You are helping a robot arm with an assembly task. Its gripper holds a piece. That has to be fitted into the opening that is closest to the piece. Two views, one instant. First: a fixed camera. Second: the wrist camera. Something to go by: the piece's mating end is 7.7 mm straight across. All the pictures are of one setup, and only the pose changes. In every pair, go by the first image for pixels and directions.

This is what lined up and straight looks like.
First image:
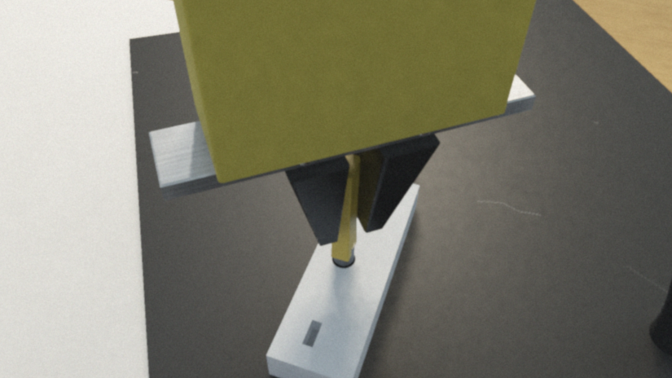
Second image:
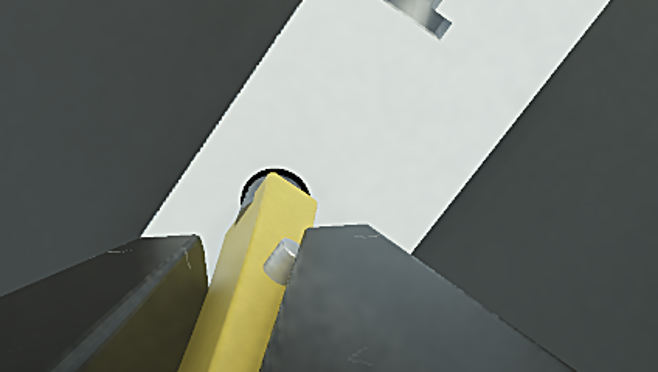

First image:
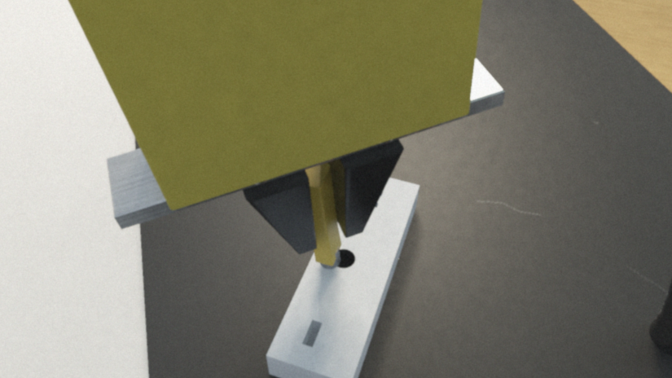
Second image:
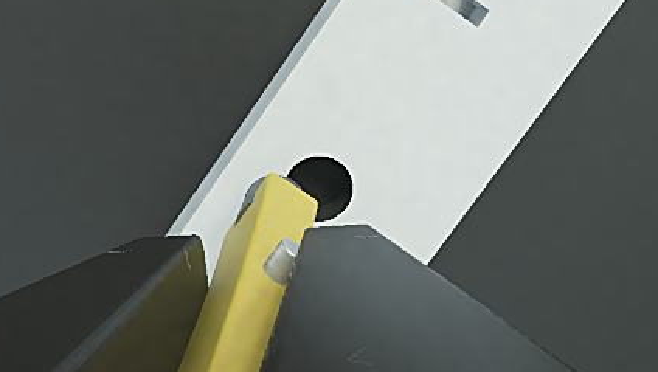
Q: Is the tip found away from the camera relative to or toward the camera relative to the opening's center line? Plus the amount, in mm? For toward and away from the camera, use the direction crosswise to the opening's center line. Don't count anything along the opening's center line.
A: toward, 2 mm

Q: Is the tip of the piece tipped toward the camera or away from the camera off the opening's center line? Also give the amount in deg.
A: away, 3.0 deg
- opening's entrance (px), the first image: [343, 258]

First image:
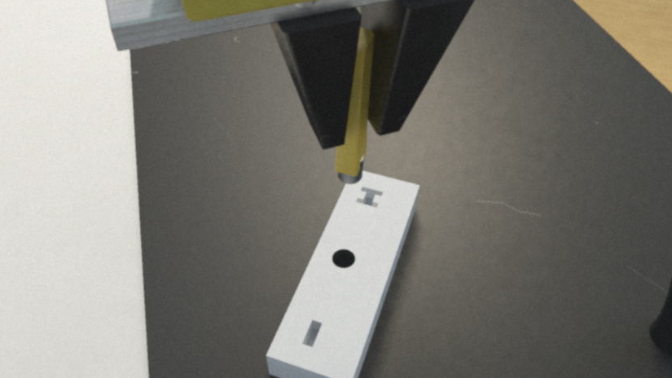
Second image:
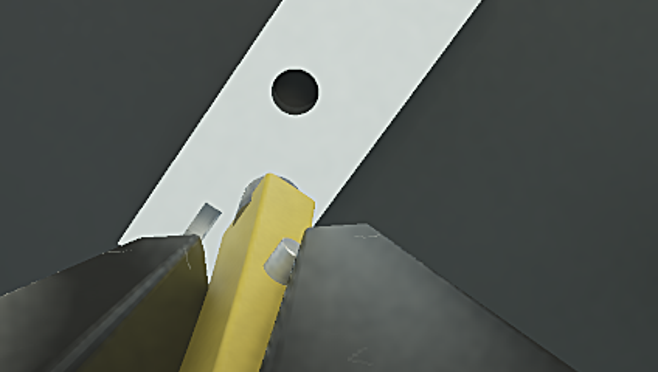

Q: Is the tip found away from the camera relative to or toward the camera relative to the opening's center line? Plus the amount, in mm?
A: toward, 3 mm

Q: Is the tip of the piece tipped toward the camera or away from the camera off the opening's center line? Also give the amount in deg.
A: toward, 0.3 deg
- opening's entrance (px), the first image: [343, 258]

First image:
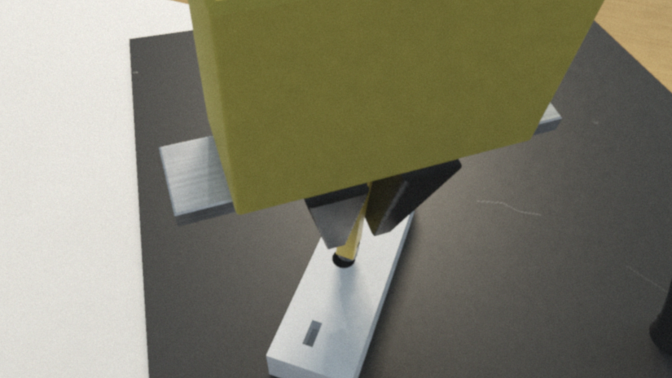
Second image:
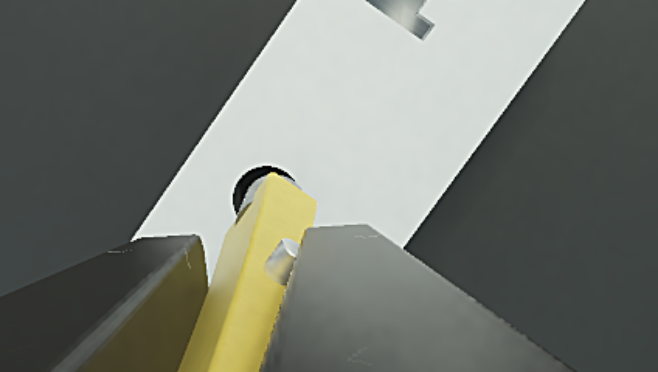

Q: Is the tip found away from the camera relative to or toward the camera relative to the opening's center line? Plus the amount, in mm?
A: away, 1 mm

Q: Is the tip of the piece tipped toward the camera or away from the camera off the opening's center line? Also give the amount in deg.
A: away, 8.0 deg
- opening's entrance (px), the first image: [343, 258]

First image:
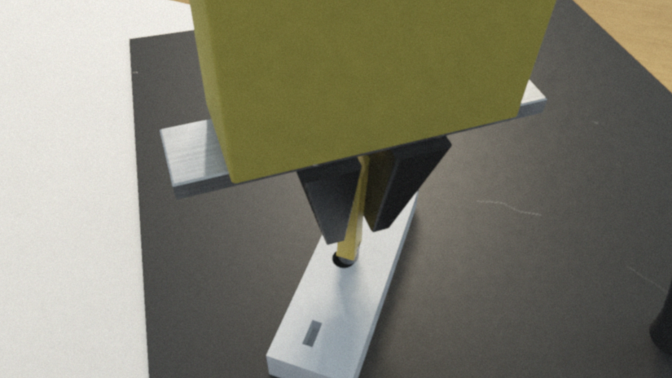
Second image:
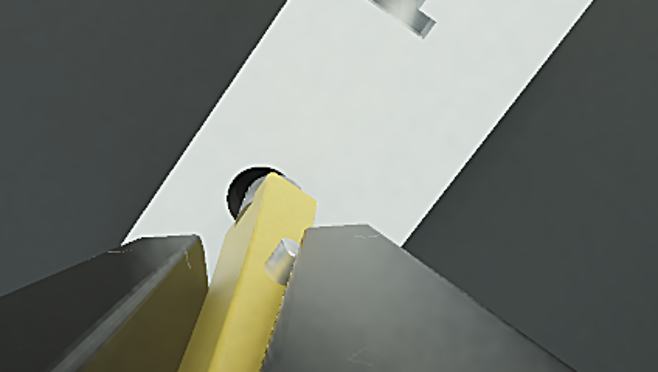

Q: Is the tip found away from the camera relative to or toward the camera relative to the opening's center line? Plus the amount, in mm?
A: 0 mm

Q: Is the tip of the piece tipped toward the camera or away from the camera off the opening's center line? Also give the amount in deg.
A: away, 0.8 deg
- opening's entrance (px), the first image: [343, 258]
